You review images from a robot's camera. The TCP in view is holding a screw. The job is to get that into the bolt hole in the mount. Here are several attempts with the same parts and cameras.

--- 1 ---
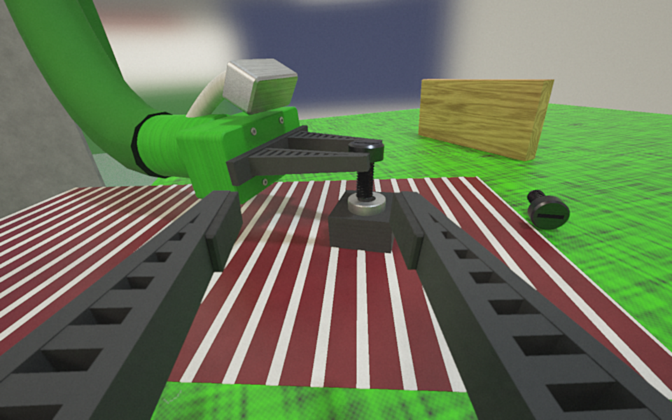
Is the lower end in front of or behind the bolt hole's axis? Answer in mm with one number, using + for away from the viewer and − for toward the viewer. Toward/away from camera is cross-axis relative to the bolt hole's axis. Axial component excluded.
0
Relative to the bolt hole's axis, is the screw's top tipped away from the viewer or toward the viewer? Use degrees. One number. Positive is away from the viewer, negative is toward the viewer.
4
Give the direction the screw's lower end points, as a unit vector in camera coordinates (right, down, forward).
[0.00, 0.92, 0.38]

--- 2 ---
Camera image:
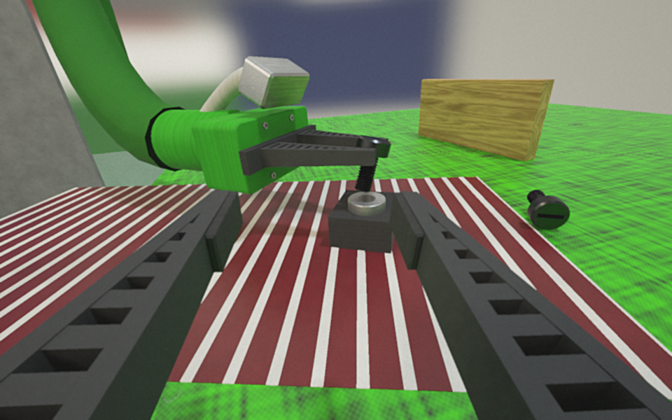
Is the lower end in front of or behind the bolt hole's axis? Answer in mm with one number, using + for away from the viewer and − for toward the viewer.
8
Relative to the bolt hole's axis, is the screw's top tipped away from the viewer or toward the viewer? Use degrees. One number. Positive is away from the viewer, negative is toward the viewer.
6
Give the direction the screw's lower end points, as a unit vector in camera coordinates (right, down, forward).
[-0.20, 0.91, 0.35]

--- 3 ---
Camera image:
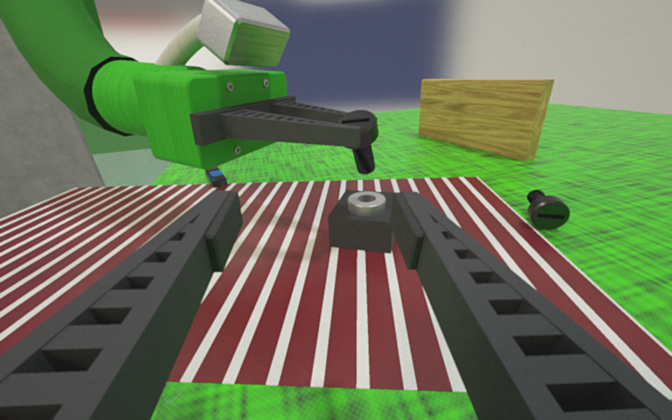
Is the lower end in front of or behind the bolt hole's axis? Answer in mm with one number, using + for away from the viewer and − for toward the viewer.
-4
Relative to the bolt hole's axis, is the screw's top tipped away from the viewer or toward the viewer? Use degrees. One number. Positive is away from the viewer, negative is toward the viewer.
-26
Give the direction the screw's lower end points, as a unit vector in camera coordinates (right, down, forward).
[0.25, 0.61, 0.75]

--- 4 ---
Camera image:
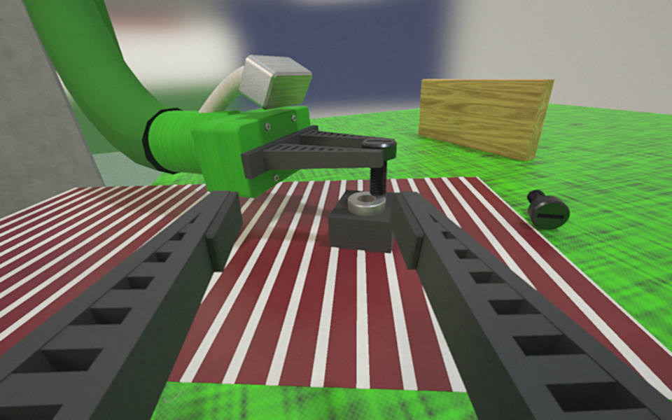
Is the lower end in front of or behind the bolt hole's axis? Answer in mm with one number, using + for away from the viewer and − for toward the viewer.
5
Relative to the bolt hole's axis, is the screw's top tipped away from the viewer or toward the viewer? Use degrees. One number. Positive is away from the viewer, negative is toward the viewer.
1
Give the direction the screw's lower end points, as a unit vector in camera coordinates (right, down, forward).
[0.04, 0.90, 0.43]

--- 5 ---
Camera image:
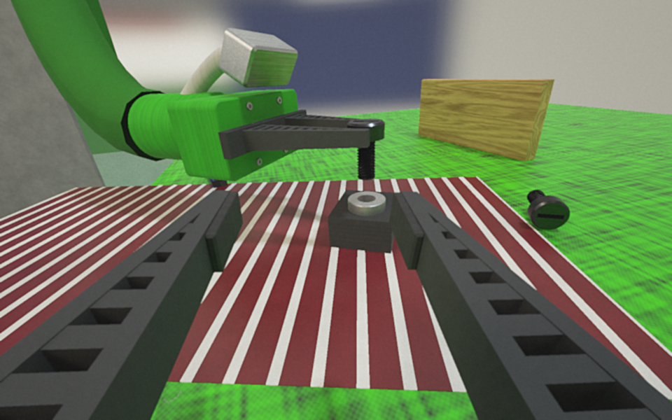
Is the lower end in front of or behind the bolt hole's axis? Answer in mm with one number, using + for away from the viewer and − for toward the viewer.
0
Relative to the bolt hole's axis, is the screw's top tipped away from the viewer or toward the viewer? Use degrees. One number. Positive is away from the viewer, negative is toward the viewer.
0
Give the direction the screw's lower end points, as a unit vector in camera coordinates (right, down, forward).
[0.05, 0.90, 0.44]

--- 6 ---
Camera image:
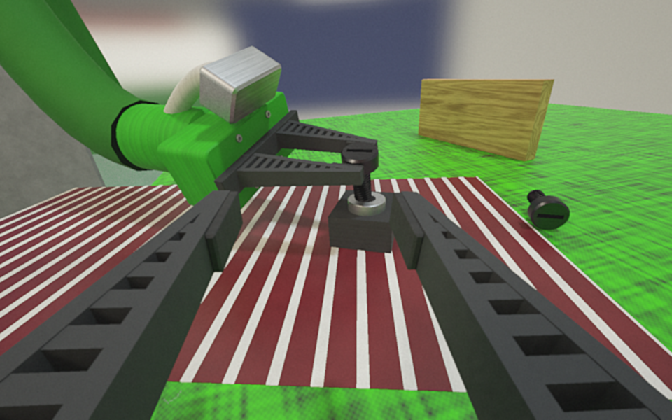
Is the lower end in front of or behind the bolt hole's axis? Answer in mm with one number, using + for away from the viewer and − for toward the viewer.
-1
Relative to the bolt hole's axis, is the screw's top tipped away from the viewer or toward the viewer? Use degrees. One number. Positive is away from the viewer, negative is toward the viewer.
-17
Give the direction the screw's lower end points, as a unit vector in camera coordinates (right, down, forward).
[0.12, 0.73, 0.67]

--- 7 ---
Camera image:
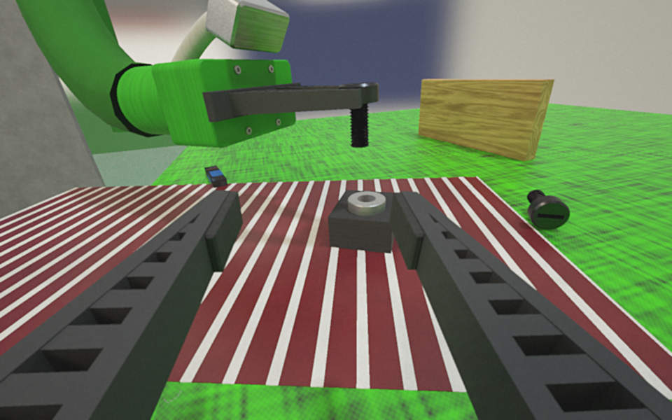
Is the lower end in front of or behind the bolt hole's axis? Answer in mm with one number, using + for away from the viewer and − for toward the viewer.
0
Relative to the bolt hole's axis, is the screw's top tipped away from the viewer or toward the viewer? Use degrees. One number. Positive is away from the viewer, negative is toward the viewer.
0
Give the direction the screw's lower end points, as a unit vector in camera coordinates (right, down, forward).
[0.06, 0.90, 0.43]

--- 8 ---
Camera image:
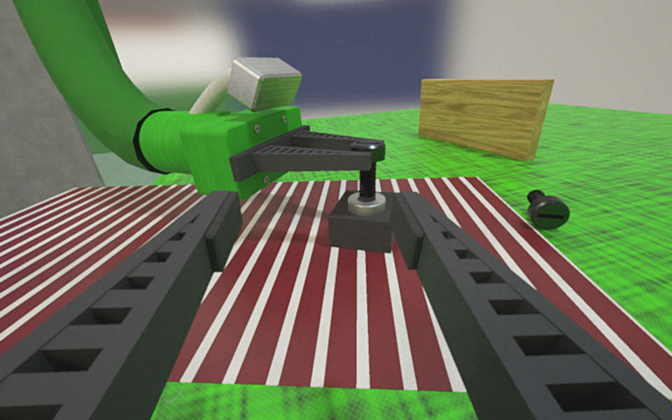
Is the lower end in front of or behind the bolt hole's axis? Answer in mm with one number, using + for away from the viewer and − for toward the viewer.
2
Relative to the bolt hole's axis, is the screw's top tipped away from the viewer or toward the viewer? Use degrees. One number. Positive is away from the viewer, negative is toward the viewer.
3
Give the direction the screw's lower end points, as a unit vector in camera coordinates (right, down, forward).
[0.03, 0.92, 0.39]
